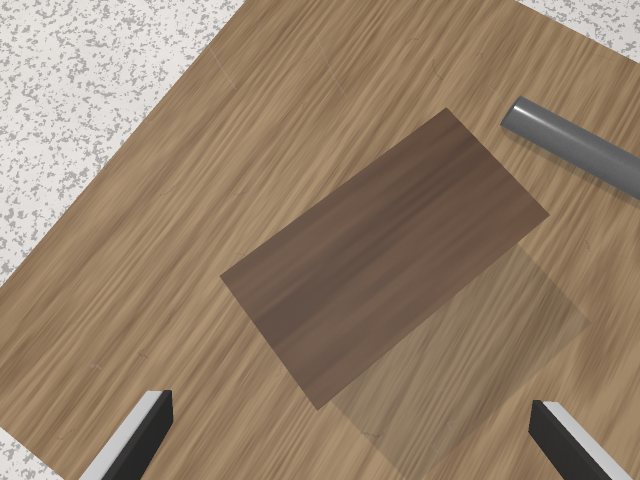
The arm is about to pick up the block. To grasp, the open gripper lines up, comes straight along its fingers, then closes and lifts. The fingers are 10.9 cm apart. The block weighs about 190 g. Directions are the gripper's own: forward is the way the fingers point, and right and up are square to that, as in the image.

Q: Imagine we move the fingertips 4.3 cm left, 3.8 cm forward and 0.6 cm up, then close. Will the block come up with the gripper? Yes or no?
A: No

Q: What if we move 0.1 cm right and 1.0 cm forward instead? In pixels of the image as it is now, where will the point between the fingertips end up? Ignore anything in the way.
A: [351, 392]

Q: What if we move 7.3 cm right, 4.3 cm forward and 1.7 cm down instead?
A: [515, 387]
